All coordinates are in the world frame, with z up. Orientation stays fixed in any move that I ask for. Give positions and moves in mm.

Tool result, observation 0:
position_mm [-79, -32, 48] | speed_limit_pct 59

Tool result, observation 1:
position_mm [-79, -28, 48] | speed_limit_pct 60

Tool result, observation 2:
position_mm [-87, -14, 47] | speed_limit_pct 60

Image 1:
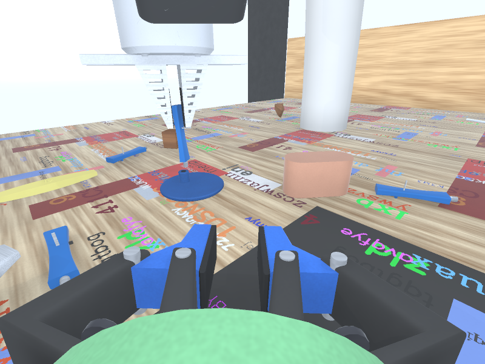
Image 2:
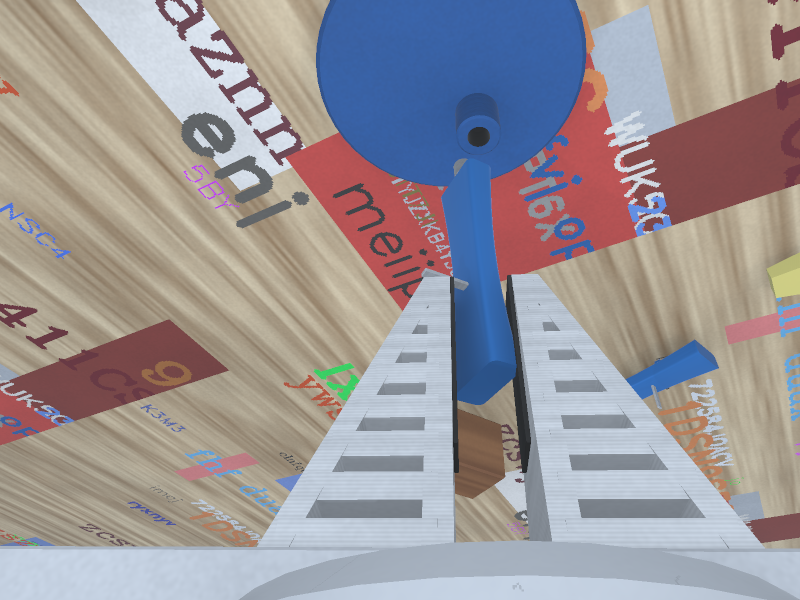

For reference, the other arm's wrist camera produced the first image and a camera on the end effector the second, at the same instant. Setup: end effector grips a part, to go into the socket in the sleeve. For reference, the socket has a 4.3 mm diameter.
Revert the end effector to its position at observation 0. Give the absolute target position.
[-79, -32, 48]
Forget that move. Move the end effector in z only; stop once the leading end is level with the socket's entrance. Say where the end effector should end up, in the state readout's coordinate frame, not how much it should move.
[-87, -14, 45]
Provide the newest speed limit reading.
60%
